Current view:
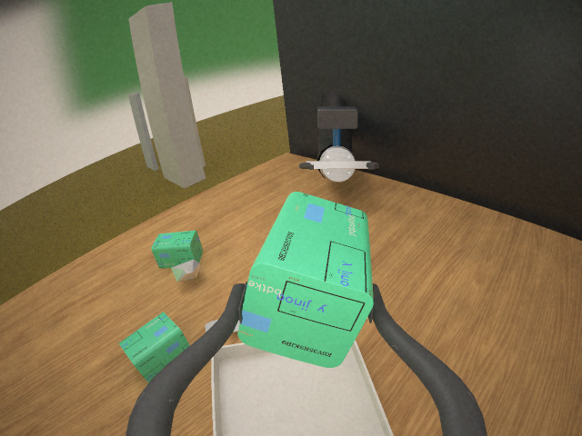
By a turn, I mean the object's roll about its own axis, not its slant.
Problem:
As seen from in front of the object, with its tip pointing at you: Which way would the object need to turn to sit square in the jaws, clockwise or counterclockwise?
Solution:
clockwise
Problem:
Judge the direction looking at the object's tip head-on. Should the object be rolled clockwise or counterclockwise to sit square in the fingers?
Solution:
clockwise
